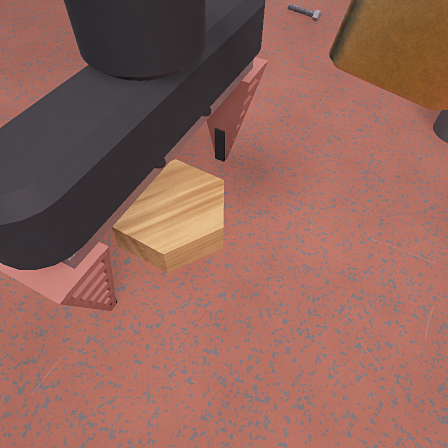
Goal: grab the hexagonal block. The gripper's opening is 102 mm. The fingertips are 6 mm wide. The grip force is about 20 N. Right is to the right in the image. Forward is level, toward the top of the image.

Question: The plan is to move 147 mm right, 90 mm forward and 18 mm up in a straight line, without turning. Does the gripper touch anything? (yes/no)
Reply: yes
